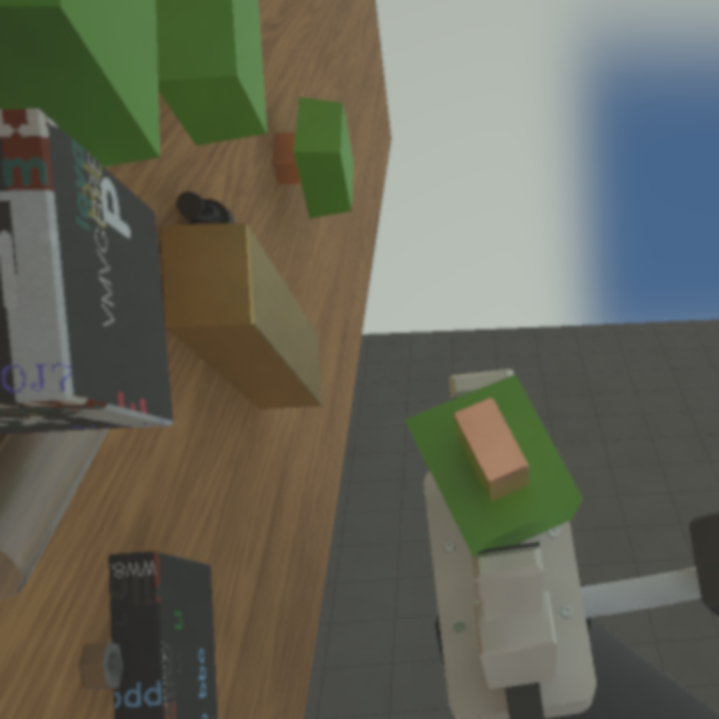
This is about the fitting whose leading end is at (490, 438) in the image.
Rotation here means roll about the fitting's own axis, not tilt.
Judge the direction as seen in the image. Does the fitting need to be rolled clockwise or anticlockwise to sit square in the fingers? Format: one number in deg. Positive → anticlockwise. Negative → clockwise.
-18
